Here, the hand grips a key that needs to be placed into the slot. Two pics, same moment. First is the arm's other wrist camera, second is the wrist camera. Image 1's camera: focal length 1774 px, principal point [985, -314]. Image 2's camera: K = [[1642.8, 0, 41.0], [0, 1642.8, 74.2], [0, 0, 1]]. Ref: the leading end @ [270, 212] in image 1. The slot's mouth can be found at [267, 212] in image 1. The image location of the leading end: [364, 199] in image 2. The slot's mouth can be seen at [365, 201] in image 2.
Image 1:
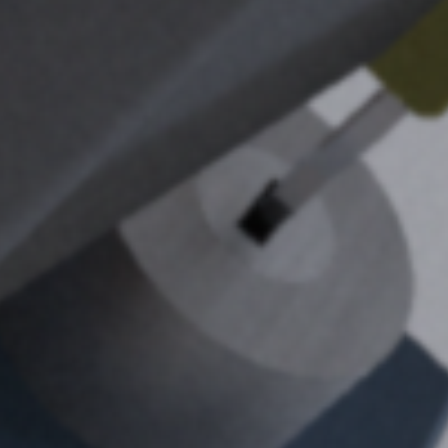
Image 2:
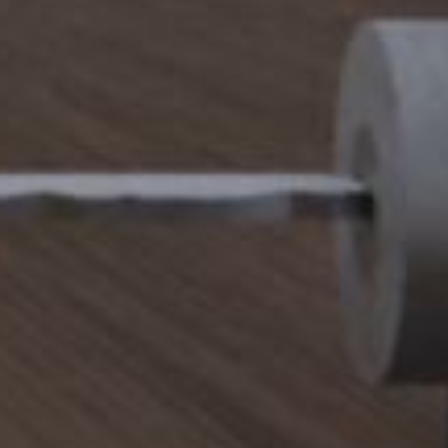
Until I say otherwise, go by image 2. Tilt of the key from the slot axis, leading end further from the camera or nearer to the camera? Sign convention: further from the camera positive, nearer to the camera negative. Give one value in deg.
0
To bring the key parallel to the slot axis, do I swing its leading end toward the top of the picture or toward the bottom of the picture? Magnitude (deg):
0°
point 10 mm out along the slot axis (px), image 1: [352, 136]
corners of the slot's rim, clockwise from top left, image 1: [273, 177], [298, 200], [261, 249], [234, 225]
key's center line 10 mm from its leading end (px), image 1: [354, 136]
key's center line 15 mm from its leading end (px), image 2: [184, 199]
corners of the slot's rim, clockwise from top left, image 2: [357, 171], [375, 198], [374, 232], [356, 204]
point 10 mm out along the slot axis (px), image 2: [246, 201]
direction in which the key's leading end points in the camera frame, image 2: [1.00, 0.00, 0.00]
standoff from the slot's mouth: 0.2 mm
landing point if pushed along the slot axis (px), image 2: [365, 199]
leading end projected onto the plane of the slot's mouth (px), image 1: [269, 214]
